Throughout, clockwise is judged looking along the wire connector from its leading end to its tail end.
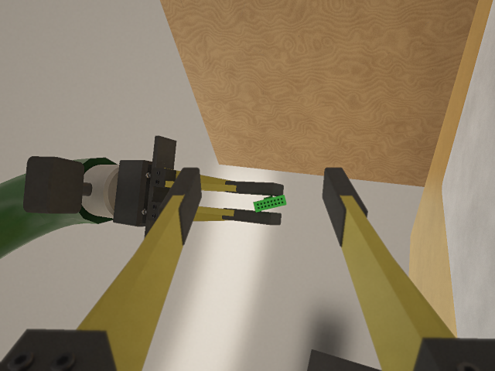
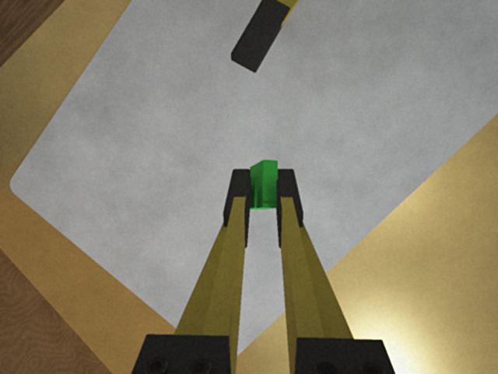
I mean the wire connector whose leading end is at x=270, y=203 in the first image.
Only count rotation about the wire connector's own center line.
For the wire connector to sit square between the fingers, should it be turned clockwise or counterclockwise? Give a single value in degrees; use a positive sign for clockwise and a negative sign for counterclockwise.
18.5
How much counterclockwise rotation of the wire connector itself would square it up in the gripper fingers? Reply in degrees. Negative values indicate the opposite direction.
-18.5
